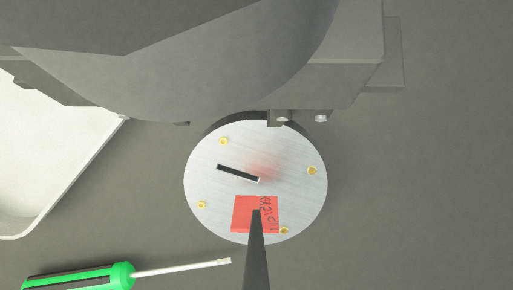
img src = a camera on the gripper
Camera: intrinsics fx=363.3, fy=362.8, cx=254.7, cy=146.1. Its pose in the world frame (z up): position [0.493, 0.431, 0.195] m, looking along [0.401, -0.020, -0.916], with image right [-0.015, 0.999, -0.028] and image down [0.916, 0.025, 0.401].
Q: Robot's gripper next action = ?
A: Turn the gripped component 19° clockwise, as seen from its back end. Move the gripped component 12 mm left and 9 mm to the near side. Then push it straight in.

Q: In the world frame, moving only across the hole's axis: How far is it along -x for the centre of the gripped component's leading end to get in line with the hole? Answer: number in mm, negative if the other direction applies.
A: 10

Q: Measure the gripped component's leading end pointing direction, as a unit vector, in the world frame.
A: [0.00, 0.00, -1.00]

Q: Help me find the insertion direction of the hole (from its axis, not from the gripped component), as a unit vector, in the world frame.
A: [0.00, 0.00, -1.00]

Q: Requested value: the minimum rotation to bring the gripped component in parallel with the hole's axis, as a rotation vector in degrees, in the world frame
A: [0, 0, 0]

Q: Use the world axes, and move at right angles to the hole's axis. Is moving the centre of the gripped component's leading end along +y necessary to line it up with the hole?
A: no
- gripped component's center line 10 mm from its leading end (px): [255, 206]
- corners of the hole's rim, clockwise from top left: [218, 164], [259, 177], [257, 182], [216, 169]
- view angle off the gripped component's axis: 32°
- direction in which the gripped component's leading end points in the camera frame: [0.03, -0.40, 0.92]
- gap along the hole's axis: 10 mm
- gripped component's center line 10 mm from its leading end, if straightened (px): [255, 206]
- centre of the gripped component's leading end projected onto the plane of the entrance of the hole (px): [256, 188]
